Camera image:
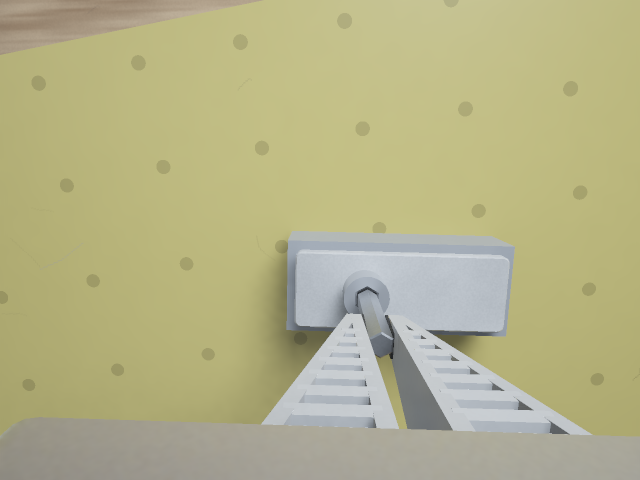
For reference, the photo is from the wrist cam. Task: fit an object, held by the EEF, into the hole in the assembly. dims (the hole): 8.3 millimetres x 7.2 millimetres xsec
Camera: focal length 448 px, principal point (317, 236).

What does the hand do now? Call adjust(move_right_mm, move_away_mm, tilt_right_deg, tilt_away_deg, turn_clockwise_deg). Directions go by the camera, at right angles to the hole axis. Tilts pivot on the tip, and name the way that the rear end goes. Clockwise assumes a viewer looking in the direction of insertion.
adjust(-0.1, 0.0, 0, 0, 0)
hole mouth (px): (366, 299)
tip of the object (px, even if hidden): (366, 299)
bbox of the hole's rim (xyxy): [356, 288, 377, 309]
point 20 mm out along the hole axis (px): (372, 318)
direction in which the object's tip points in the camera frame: [0.02, -0.16, 0.99]
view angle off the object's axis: 18°
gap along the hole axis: 0 mm
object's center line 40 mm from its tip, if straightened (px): (380, 343)
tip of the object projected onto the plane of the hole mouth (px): (366, 299)
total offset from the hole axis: 0 mm
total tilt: 0°
